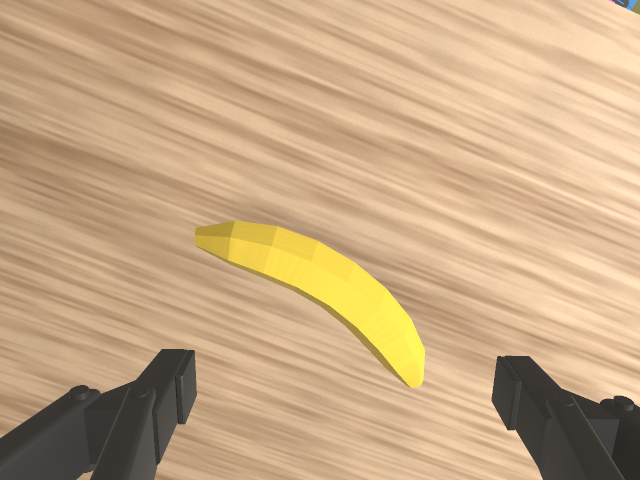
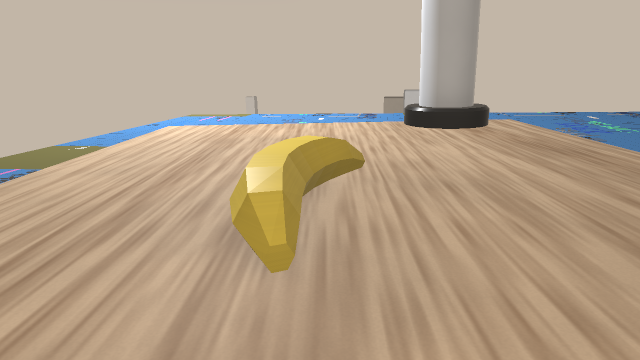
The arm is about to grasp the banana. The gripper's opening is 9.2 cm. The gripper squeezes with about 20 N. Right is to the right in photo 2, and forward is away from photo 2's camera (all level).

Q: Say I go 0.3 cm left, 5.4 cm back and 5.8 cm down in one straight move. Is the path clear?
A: Yes.
